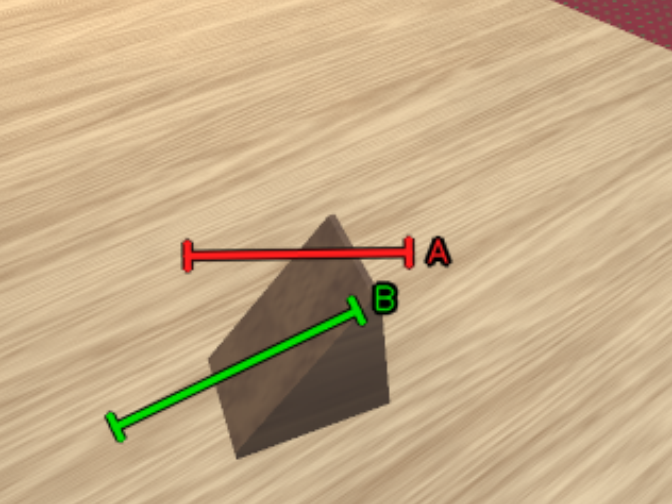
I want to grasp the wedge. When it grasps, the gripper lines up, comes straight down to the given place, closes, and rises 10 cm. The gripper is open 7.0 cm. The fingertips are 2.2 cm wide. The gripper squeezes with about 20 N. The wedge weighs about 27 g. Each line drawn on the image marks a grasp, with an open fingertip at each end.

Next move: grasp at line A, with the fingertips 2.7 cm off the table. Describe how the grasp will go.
A finger catches its edge, and pushes it aside.
